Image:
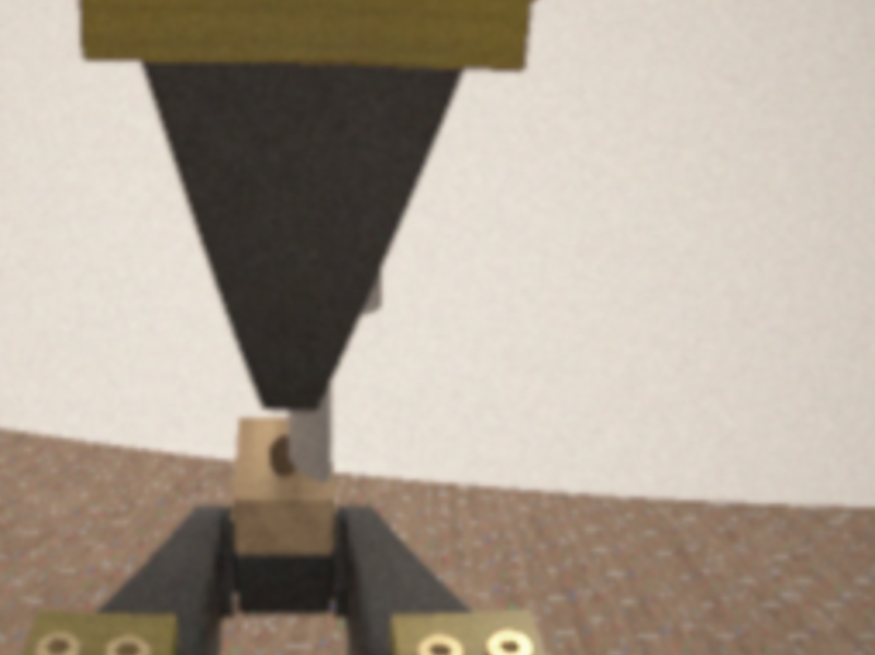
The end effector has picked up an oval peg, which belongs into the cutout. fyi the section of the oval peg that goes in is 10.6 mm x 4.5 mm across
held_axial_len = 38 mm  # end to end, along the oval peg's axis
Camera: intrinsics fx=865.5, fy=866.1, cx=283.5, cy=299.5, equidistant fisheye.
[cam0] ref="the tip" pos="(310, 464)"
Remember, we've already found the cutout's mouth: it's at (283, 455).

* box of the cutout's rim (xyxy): [268, 435, 299, 477]
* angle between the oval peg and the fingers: 6°
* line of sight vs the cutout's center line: 53°
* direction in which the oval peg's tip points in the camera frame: [0.03, 0.91, 0.40]
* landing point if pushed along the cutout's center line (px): (310, 471)

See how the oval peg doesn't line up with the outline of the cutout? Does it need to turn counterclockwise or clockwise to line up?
clockwise

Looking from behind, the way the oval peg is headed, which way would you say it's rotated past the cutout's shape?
Counterclockwise.

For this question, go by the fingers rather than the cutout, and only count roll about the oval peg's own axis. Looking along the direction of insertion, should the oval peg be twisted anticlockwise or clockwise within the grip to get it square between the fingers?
clockwise

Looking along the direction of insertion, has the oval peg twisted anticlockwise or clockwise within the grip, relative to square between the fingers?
anticlockwise

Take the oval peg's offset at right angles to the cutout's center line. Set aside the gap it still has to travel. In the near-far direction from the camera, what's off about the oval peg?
It's too near the camera.

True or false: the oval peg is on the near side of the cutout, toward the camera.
True

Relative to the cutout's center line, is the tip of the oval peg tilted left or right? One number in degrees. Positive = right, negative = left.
2

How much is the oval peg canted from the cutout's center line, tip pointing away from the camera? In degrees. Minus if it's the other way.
-3
